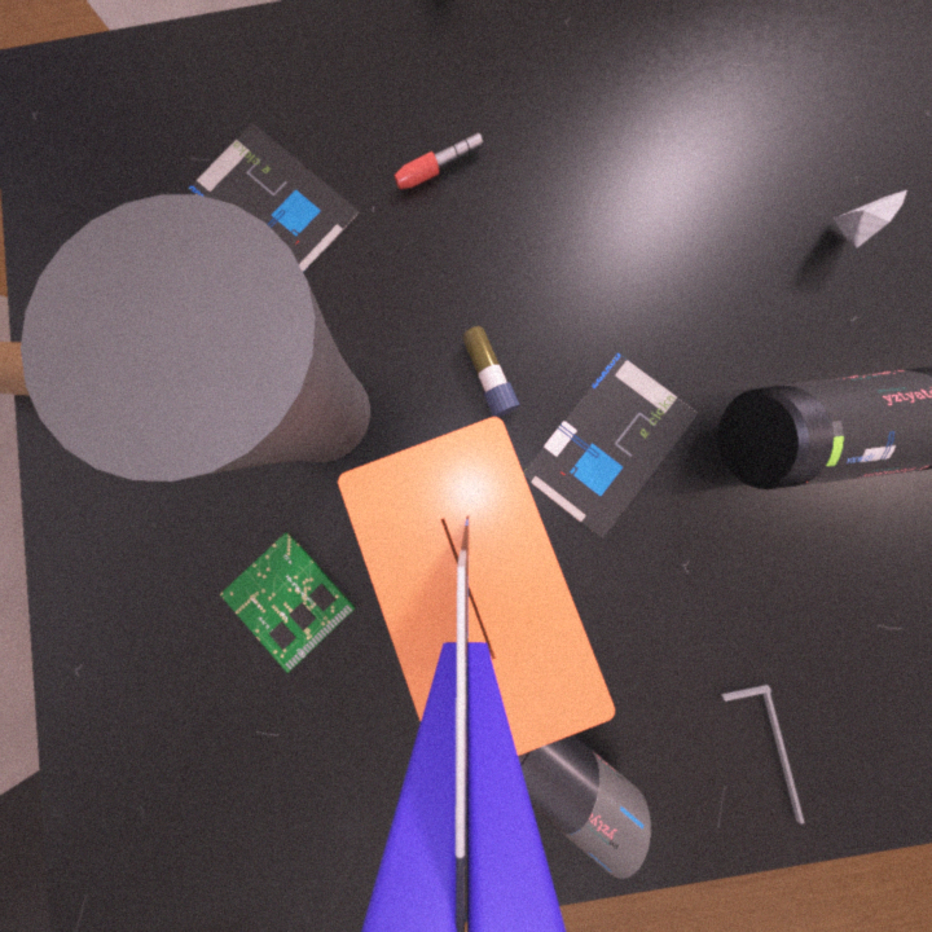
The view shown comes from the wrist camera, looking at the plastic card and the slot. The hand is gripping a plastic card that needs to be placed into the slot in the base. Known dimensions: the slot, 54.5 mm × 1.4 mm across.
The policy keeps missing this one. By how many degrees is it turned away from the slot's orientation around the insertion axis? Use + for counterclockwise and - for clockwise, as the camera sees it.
-21°

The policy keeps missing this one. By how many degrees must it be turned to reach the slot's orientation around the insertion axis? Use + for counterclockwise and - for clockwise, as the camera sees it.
21°
